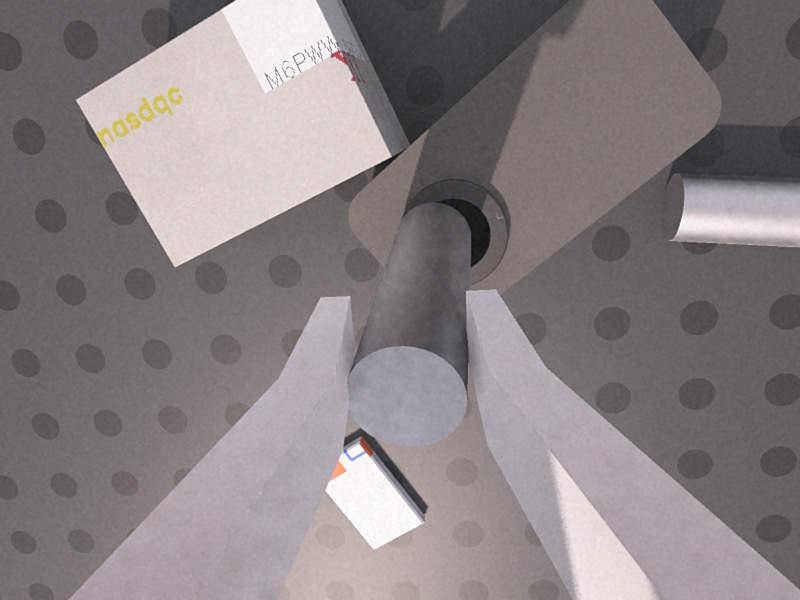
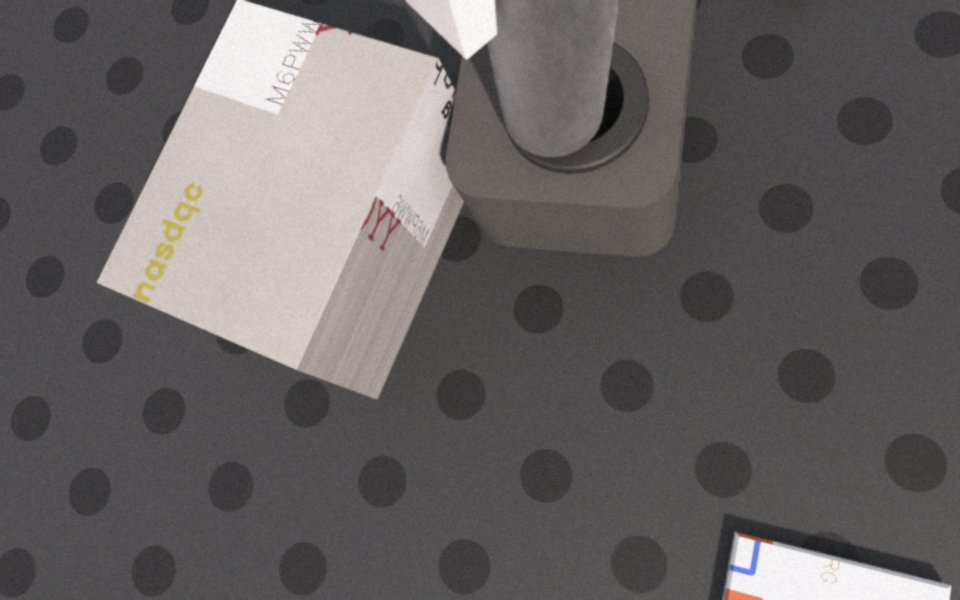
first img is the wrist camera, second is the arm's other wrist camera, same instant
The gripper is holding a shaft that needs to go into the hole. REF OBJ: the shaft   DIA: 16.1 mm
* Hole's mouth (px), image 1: [453, 235]
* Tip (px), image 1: [433, 238]
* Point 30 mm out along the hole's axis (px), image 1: [447, 269]
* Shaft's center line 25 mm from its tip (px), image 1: [424, 288]
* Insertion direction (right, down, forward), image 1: [0.12, -0.30, 0.95]
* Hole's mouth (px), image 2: [573, 99]
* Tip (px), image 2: [552, 108]
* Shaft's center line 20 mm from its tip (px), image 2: [550, 58]
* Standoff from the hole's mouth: 3.1 mm
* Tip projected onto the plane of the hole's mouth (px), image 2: [554, 116]
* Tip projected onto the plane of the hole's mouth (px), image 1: [434, 235]

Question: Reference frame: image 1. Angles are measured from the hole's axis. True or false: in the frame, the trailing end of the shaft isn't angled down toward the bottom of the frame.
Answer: False
